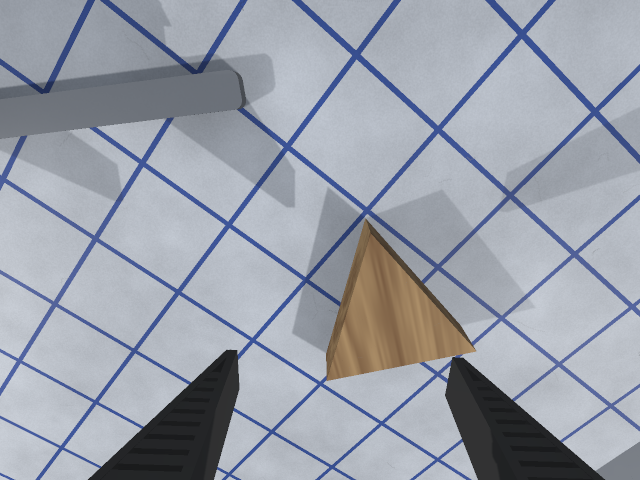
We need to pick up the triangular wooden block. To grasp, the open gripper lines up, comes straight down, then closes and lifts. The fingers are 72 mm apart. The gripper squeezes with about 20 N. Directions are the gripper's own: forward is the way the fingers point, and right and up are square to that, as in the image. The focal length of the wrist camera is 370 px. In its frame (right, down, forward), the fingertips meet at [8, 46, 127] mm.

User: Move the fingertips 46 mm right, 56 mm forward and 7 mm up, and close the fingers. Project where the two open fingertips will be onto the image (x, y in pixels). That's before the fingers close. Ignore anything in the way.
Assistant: [359, 281] and [509, 286]

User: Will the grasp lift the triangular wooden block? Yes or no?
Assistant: No
